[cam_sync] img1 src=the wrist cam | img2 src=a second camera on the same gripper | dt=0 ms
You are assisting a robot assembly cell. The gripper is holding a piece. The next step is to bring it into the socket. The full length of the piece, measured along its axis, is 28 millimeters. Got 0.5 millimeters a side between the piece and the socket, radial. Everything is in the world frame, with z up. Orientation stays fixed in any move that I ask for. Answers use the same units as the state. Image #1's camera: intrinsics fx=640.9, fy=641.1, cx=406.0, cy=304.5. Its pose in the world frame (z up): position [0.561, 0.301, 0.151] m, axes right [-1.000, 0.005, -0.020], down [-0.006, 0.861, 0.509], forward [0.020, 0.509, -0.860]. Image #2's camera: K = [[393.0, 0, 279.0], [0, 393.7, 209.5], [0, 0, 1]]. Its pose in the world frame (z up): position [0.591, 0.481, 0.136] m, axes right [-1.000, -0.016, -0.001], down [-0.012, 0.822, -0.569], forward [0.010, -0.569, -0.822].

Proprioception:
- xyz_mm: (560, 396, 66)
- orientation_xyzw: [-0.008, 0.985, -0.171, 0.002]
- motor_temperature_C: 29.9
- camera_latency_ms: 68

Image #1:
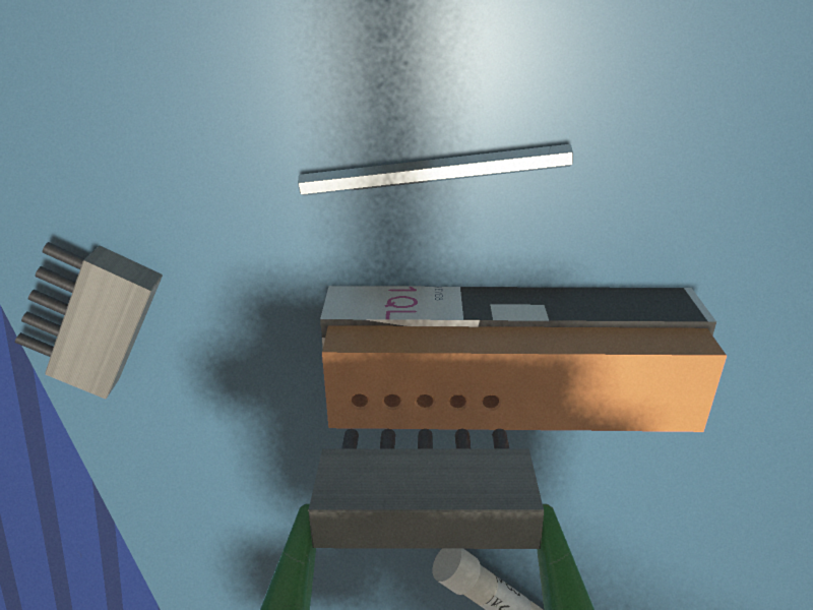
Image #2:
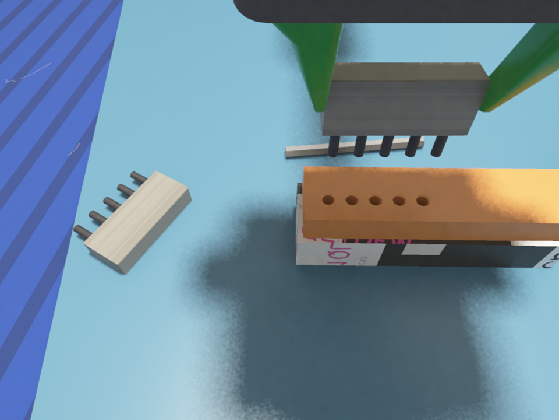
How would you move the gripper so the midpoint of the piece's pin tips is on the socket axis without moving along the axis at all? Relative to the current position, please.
(0, 5, 0)
